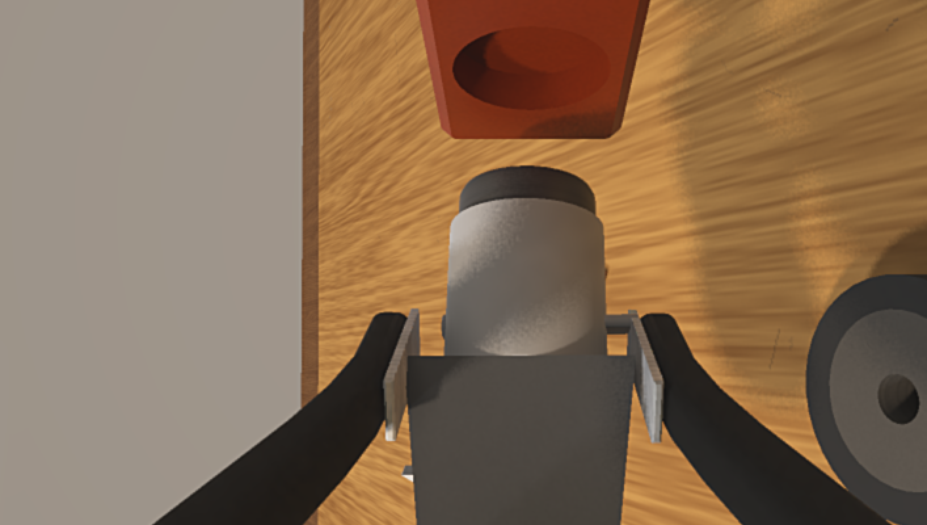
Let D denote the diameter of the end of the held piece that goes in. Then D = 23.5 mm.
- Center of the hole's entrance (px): (531, 71)
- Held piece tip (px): (527, 195)
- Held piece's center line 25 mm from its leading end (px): (525, 335)
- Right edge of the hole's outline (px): (610, 71)
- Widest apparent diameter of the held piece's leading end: 128 px
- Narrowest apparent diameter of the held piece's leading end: 55 px
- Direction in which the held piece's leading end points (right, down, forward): [0.02, -0.91, 0.41]
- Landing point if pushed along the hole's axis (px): (527, 145)
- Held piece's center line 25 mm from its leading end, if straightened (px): (527, 336)
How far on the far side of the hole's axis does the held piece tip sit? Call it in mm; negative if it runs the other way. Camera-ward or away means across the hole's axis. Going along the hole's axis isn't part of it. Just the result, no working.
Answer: 24.9
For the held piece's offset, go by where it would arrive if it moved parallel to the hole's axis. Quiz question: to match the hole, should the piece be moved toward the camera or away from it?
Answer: Toward it
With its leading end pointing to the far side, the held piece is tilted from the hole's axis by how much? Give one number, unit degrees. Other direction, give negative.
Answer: 2
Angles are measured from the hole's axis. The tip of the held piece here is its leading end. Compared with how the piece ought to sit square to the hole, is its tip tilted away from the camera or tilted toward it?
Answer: Away from the camera
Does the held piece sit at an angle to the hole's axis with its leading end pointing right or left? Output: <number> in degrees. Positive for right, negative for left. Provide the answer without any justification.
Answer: 1
